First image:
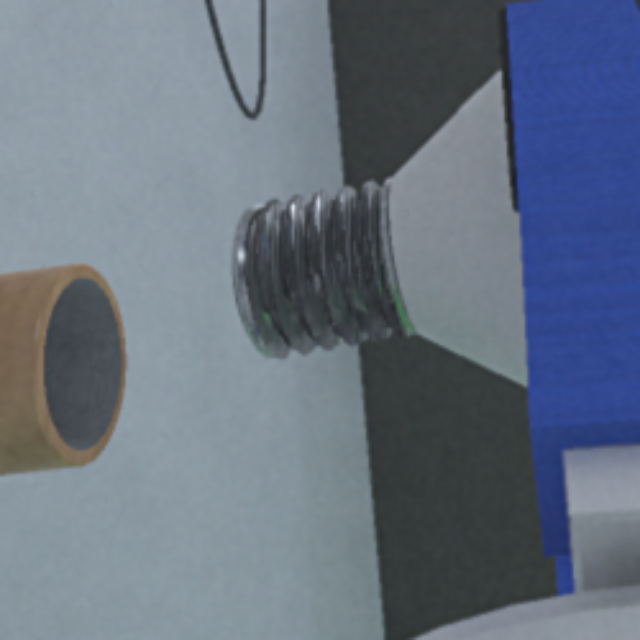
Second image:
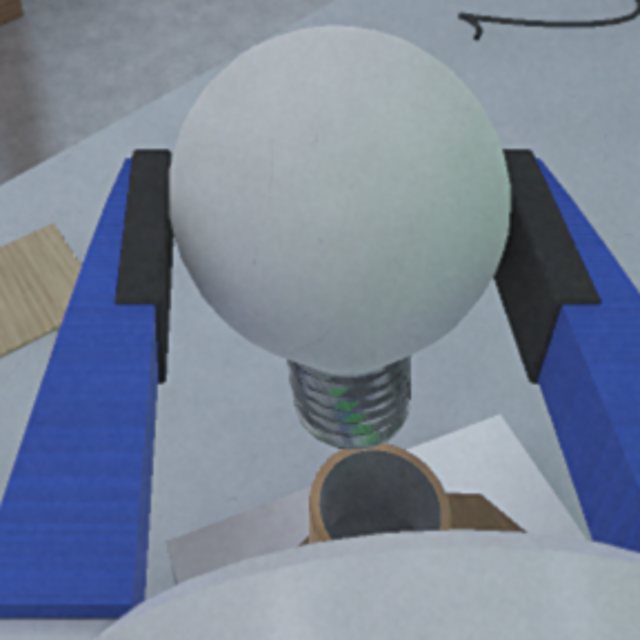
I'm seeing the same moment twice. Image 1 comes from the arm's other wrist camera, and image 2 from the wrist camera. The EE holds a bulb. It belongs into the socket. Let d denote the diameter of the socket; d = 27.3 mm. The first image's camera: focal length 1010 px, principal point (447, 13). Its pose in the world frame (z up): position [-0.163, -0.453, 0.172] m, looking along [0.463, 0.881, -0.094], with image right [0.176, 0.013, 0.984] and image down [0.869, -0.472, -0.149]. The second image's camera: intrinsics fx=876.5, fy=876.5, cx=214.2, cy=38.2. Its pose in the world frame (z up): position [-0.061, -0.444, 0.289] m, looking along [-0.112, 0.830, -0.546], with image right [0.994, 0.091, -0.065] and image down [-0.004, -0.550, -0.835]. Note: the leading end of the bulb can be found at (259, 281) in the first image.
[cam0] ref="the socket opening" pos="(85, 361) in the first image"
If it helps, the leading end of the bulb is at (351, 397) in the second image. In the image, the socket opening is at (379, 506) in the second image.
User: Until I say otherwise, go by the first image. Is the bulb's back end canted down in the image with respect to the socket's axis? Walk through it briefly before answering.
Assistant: Leading end at (259, 281)
30 mm back along its center line: (435, 248)
If it were straight, that would be at (438, 258)
The difference has a component of 9.3 px up in the image
At about 6.33 px/mm, that's 9.3 / 6.33 = 1.5 mm
Its back end leans asin(1.5 / 30) = 3° that way, so its leading end points down in the image
Answer: No
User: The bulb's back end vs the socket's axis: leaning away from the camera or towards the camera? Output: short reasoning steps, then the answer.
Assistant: If it were straight, the bulb would be seen about 72° from end-on
It's seen about 70° from end-on
Its back end leans 72 - 70 = 2° towards the camera, so its leading end points away from the camera
Answer: Towards
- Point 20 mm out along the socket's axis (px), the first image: (201, 347)
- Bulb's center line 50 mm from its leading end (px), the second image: (338, 232)
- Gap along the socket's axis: 30.5 mm
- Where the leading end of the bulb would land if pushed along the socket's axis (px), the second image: (349, 477)
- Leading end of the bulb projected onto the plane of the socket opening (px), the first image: (84, 303)
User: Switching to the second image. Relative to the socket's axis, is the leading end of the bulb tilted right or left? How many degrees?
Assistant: Right, 4°
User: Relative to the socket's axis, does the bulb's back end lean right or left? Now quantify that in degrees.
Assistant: Left, 4°
